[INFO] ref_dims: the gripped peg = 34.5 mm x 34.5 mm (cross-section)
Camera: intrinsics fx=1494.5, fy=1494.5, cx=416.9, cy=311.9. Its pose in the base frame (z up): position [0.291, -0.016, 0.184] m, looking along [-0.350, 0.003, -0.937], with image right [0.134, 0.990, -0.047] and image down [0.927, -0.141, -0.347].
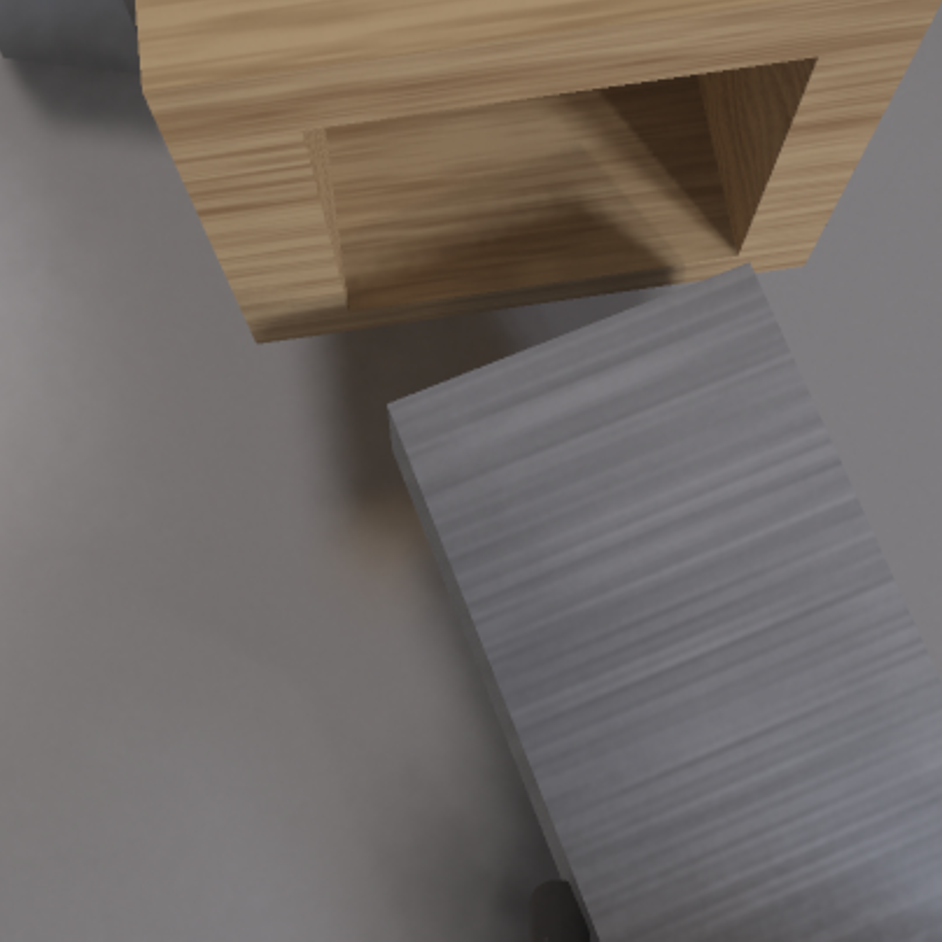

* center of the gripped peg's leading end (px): (552, 366)
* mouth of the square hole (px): (550, 202)
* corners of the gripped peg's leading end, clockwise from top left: (387, 404), (749, 261), (681, 336), (392, 450)
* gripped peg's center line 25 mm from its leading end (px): (653, 605)
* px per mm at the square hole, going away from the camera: 4.7
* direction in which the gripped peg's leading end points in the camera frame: [-0.37, -0.91, 0.19]
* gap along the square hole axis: 0.77 cm
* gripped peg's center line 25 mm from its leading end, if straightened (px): (596, 619)
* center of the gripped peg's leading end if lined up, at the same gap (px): (565, 284)
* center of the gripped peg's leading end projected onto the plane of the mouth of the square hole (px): (539, 294)
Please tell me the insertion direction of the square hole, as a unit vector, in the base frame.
[-1.00, 0.00, 0.00]
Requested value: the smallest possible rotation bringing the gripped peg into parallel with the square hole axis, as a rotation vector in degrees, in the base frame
[0, -9, -14]
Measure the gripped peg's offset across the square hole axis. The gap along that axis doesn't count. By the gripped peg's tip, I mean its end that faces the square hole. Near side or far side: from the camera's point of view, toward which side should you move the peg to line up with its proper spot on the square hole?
Near side
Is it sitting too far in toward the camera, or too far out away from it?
Too far out away from it
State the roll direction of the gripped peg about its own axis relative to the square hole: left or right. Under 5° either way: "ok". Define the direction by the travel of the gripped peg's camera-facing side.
ok
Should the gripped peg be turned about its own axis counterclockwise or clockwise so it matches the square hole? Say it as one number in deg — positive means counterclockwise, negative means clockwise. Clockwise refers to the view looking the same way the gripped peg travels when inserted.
+1
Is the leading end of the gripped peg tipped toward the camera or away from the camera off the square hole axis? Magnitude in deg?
toward, 10°
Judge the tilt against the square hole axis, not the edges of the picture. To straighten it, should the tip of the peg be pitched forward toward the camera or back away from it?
The tip should be pitched back away from the camera.
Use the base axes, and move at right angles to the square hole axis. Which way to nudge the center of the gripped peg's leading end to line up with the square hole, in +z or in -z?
+z
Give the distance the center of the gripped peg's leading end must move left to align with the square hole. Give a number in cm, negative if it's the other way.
-0.25
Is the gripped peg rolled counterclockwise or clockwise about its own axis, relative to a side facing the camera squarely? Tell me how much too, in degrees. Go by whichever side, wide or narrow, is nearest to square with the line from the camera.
clockwise, 9°
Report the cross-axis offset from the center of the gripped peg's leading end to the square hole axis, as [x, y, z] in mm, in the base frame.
[0.0, 0.3, 22.1]
